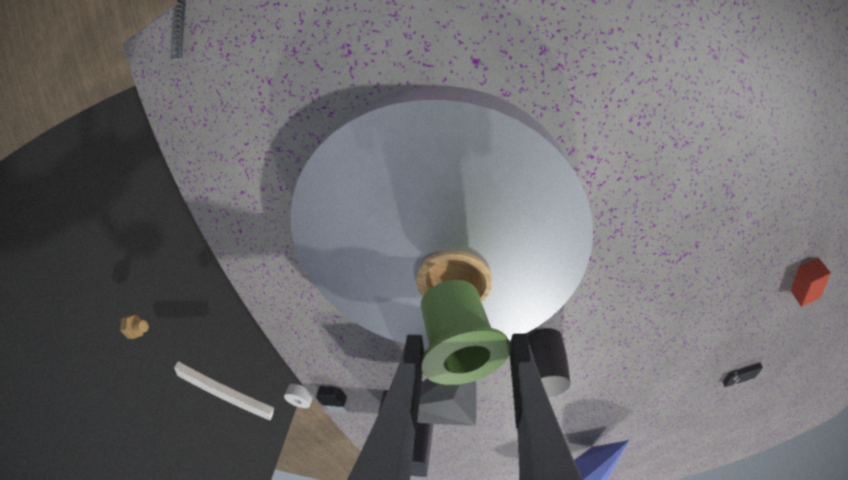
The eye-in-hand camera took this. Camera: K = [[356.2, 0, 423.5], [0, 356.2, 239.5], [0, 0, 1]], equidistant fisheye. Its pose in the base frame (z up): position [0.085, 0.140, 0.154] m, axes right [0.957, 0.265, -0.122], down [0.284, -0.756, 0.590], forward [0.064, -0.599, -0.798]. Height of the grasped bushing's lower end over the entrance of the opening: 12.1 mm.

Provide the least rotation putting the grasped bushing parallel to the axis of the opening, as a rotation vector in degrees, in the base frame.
[5, -16, 0]
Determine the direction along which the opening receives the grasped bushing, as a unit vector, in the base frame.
[0.00, 0.00, -1.00]
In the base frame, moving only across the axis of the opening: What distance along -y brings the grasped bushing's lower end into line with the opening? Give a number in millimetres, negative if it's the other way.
0
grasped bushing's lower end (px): (449,301)
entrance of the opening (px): (453,284)
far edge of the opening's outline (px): (451,304)
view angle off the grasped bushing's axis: 48°
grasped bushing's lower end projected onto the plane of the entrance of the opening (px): (451,283)
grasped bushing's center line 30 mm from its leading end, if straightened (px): (444,355)
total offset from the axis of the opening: 1 mm
